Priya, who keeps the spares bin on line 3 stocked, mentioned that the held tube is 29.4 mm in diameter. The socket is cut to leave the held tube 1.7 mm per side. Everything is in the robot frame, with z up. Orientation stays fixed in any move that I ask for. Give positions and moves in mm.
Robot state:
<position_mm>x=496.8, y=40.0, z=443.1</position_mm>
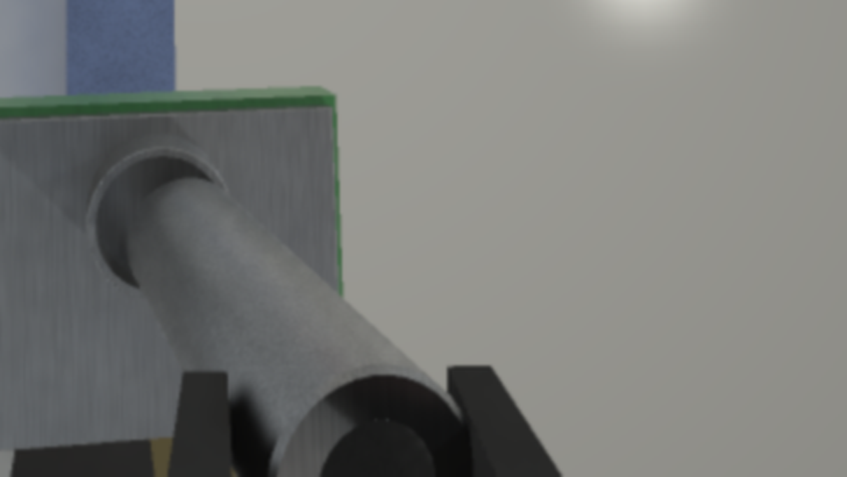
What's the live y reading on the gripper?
40.0

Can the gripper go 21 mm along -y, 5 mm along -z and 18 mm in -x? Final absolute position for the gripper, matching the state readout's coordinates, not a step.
x=478.8, y=19.0, z=438.1
